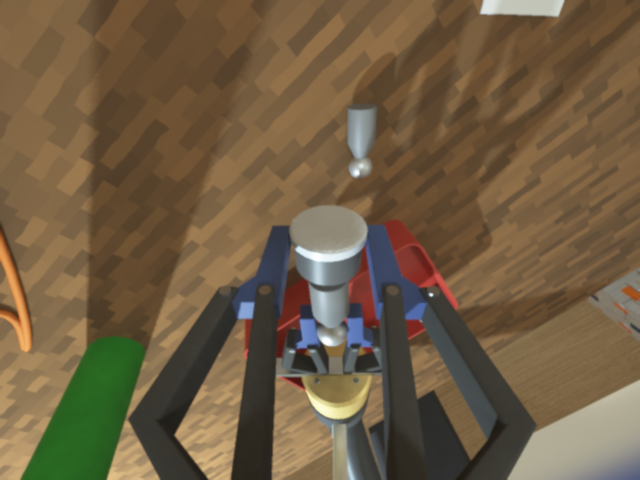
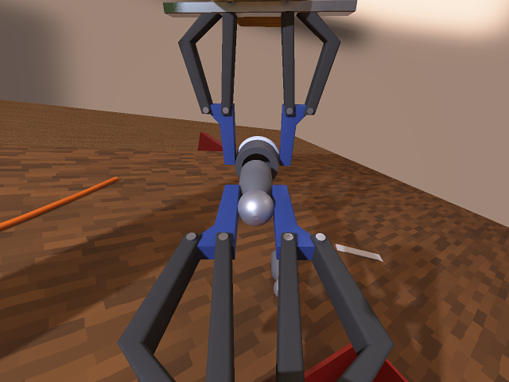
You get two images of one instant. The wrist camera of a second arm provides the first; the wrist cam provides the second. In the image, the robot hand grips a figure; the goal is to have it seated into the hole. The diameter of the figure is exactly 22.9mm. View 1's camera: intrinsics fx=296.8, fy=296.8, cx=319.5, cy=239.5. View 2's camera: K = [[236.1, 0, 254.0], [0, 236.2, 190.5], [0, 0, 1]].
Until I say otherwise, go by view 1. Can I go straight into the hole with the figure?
Not yet. Swing the figure's back end 3 deg to the left and 3 deg away from the viewer, pivoting on its leading end. Then slide it straight in.
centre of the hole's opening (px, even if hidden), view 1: [328, 261]
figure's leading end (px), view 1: [328, 276]
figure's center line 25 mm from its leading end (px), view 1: [330, 305]
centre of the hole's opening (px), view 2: [256, 167]
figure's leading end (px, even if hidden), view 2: [255, 174]
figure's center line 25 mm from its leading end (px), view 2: [255, 188]
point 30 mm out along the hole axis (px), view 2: [254, 185]
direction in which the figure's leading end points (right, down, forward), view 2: [0.01, -0.45, 0.90]
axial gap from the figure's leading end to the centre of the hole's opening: 12.1 mm
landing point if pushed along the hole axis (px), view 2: [256, 167]
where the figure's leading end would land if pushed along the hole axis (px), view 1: [328, 261]
